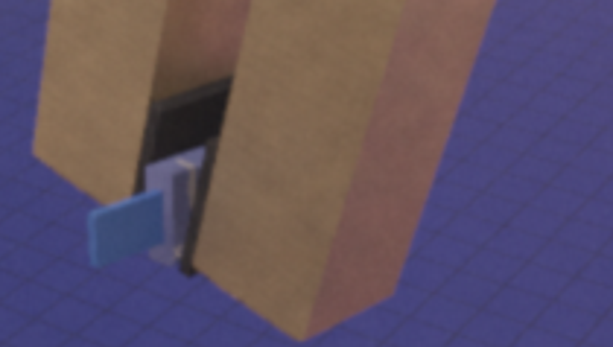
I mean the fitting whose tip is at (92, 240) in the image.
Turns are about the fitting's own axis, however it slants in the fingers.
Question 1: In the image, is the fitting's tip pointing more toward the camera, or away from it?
Toward
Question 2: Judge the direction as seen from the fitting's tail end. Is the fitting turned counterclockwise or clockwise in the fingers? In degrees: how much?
Clockwise, 16 degrees
